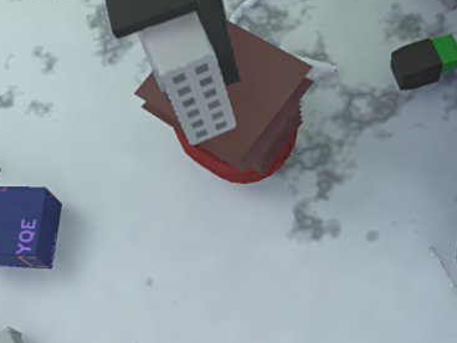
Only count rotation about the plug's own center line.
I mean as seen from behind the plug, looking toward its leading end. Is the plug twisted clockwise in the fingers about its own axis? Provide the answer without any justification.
no
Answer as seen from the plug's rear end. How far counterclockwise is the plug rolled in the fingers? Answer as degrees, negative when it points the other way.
7
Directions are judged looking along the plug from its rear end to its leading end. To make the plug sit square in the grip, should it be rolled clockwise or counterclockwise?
clockwise
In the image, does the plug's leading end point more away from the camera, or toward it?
toward
